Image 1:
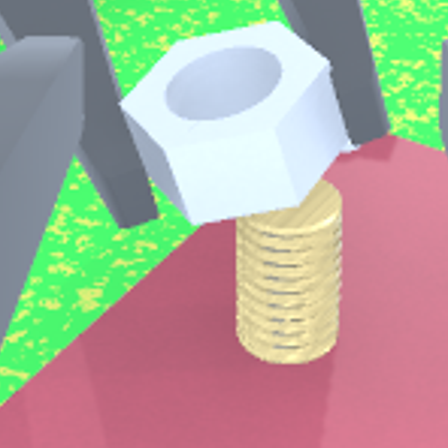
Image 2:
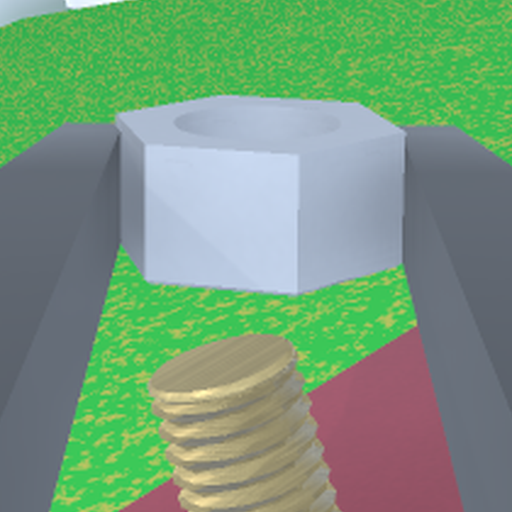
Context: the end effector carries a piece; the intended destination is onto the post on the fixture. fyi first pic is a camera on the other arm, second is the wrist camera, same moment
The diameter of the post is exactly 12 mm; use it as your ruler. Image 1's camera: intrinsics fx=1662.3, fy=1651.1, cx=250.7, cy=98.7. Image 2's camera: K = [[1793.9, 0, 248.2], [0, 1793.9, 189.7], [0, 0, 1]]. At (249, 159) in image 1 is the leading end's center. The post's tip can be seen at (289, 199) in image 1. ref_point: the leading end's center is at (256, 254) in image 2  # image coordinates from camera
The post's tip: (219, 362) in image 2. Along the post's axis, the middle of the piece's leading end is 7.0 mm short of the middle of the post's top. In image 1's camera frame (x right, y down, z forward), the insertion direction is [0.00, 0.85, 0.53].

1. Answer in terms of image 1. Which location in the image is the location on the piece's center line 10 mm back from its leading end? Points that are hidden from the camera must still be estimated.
(223, 84)
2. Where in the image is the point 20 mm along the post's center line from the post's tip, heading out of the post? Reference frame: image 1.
(291, 40)
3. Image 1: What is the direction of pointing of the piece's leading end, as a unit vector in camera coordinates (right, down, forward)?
[0.26, 0.79, 0.56]
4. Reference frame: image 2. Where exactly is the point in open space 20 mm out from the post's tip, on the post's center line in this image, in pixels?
(147, 111)
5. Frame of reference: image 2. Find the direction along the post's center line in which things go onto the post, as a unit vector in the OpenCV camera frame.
[0.26, 0.94, 0.23]
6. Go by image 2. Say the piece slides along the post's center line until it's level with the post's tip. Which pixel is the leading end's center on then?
(280, 340)
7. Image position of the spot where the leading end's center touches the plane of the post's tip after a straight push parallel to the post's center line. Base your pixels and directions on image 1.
(249, 213)
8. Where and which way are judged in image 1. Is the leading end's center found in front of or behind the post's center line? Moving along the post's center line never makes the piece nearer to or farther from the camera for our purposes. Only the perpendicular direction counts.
In front
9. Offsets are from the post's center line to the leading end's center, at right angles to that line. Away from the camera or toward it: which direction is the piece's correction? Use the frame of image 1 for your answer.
Away from the camera.
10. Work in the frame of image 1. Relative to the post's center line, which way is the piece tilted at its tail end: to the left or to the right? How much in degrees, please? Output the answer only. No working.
Left, 15°
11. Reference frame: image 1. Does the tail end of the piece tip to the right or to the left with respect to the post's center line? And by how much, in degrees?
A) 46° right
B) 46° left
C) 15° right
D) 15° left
D
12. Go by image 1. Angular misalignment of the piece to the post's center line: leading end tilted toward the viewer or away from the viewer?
Away
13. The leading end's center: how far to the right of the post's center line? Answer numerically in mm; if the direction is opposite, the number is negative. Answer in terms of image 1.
-4.3
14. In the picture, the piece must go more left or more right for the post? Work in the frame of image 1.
More right
